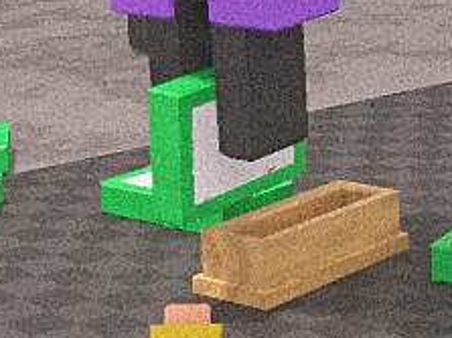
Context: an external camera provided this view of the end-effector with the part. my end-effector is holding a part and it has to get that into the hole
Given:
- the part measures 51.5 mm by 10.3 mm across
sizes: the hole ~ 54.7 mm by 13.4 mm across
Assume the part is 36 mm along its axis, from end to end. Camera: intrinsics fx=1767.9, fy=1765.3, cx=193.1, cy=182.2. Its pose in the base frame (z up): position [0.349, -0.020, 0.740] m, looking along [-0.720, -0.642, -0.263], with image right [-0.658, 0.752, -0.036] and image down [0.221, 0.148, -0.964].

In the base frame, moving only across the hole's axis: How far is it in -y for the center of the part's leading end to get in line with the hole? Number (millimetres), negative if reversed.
-1

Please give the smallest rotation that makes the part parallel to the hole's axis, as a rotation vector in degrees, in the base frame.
[3, -3, 0]

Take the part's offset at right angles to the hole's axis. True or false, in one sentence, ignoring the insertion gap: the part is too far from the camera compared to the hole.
False, it is not too far from the camera.

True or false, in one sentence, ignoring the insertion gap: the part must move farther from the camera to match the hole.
True, it must move farther from the camera.

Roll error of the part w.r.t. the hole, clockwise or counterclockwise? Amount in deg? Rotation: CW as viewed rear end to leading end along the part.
0°

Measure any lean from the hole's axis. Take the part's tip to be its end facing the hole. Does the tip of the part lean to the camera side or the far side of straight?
It leans to the far side, by 5°.

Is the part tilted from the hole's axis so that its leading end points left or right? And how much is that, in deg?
0°

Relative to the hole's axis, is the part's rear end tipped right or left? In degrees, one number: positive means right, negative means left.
0

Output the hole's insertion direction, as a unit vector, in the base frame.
[0.00, 0.00, -1.00]

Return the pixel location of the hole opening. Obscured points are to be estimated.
(303,209)

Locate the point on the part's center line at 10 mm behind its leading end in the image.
(230,161)

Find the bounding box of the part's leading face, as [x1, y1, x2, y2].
[157, 168, 301, 227]

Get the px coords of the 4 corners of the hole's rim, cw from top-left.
(222,229), (341,184), (378,191), (260,237)

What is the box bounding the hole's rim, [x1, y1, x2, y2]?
[222, 184, 378, 237]

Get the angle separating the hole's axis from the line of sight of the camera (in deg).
74°

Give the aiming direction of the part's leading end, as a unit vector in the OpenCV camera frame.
[0.03, 0.94, 0.34]

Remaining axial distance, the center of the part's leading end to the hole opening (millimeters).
11 mm

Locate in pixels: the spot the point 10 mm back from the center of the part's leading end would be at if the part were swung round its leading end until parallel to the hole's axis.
(230,160)
